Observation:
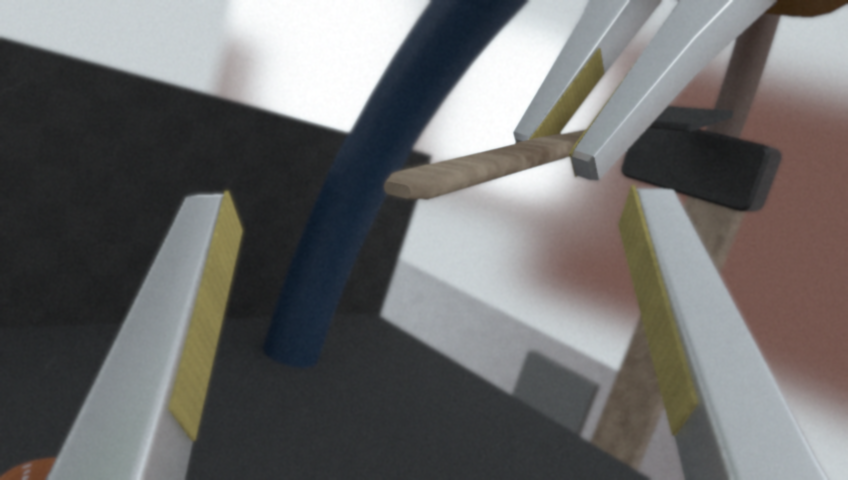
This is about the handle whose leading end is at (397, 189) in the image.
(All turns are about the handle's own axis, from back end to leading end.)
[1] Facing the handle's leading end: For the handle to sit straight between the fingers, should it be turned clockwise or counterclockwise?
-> Clockwise

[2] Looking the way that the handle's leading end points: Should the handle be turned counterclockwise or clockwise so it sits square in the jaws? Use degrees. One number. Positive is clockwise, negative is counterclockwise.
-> -9
